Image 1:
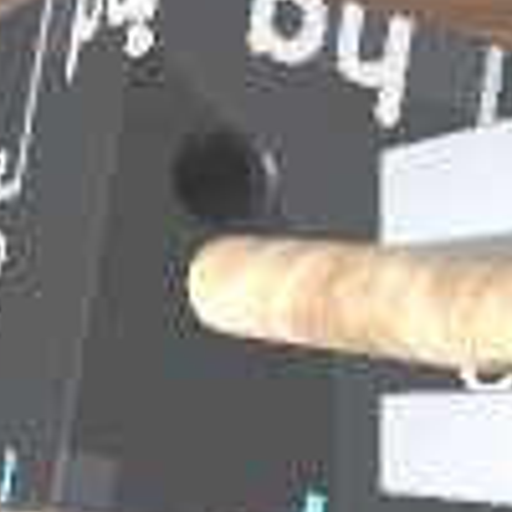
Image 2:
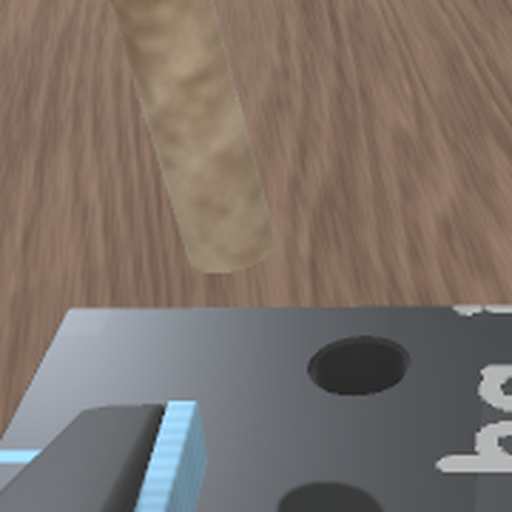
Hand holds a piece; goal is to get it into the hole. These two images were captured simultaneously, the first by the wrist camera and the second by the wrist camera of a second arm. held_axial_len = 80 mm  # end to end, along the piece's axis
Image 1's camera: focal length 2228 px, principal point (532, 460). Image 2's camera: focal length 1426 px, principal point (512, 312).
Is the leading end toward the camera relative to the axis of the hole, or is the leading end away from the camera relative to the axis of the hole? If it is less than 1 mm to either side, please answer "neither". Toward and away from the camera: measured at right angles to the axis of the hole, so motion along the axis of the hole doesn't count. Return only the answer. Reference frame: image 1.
Toward

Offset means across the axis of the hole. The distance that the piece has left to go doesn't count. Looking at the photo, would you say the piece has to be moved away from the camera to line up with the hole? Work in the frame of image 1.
Yes

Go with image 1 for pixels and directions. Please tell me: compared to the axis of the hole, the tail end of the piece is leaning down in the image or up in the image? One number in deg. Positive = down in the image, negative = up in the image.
6

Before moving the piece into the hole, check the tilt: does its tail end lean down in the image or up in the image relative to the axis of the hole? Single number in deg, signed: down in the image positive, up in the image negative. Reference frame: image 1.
6
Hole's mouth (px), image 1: (224, 176)
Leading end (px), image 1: (233, 284)
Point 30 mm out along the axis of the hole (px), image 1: (370, 136)
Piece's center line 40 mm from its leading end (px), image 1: (457, 308)
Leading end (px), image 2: (232, 249)
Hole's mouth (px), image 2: (359, 365)
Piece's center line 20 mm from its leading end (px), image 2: (178, 59)
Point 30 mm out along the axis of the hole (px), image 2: (331, 87)
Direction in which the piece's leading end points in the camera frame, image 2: [0.13, 0.82, 0.56]
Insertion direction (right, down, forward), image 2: [0.02, 0.84, 0.55]
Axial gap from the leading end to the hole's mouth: 12.1 mm
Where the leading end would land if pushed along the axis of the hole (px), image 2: (248, 352)
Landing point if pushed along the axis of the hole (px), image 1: (180, 293)

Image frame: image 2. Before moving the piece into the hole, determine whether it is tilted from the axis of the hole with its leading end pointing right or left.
Right

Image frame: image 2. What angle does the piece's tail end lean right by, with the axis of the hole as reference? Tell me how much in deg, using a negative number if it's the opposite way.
-6
